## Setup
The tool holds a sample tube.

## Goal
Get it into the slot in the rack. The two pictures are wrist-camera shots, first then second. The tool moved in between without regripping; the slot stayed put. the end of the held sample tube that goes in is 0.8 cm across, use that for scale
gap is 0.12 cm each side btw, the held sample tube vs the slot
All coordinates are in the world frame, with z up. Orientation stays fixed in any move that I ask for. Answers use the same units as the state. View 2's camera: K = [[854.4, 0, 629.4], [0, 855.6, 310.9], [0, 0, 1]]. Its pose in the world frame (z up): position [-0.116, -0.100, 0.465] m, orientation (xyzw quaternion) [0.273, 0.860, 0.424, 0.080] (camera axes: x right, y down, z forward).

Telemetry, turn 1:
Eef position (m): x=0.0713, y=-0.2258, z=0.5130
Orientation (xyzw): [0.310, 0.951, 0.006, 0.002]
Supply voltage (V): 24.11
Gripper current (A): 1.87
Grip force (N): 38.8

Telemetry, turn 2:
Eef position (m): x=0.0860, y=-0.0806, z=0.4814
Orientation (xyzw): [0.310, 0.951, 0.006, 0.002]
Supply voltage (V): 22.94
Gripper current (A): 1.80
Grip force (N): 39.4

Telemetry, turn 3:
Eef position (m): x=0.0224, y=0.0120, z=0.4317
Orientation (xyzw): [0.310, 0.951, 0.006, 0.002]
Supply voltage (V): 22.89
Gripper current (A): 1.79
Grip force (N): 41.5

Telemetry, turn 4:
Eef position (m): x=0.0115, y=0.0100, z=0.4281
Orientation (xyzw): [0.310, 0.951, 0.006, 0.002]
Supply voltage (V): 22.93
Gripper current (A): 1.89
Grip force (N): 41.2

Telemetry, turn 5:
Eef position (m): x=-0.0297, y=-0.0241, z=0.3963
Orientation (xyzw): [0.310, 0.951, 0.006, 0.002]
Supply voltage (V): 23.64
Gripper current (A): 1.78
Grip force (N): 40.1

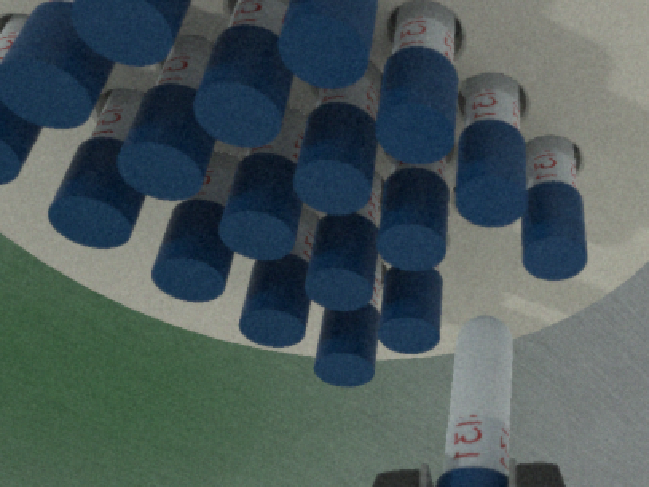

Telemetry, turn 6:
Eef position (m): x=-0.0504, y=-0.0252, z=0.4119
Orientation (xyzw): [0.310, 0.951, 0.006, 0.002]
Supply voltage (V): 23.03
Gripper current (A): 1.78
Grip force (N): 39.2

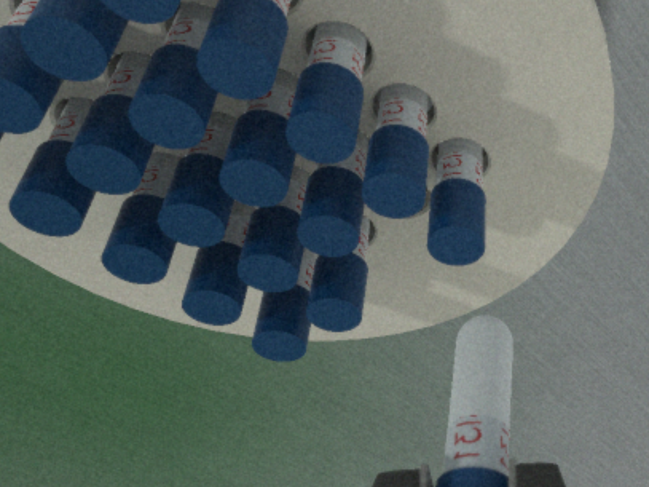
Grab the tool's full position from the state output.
x=-0.0504, y=-0.0252, z=0.4119
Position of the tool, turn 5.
x=-0.0297, y=-0.0241, z=0.3963
